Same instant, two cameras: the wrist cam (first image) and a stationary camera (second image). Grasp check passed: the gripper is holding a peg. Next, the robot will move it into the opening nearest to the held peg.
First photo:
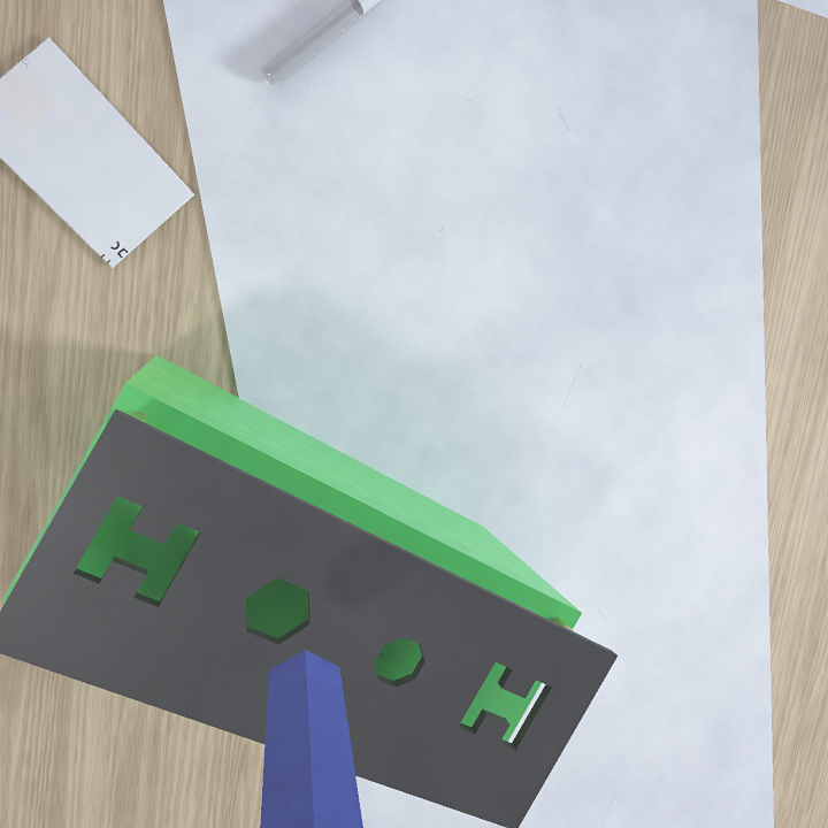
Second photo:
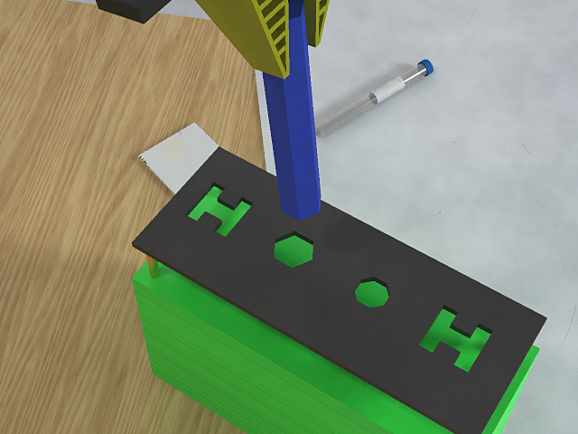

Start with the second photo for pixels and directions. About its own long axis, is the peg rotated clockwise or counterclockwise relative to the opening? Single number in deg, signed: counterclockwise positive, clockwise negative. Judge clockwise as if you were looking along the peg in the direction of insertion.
-2
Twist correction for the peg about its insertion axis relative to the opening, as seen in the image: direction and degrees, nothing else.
counterclockwise 2°
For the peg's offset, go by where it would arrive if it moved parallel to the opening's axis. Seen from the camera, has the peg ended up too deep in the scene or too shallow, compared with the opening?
Too shallow
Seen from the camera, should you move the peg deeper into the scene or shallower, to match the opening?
Deeper
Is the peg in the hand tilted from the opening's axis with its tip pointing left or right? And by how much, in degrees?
5° right
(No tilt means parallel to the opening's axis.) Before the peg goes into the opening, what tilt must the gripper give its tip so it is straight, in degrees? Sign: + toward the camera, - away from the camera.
-3°
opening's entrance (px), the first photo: (278, 611)
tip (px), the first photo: (304, 687)
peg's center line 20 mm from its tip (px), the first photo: (306, 739)
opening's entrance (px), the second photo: (293, 249)
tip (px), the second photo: (301, 204)
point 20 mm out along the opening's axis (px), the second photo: (294, 223)
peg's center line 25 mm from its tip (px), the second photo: (296, 164)
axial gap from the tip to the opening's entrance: 36.9 mm
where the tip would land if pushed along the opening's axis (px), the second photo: (299, 252)
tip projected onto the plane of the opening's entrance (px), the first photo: (288, 615)
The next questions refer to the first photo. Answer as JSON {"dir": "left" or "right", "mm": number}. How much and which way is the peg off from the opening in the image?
{"dir": "right", "mm": 2.5}
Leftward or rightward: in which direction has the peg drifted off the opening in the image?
Rightward
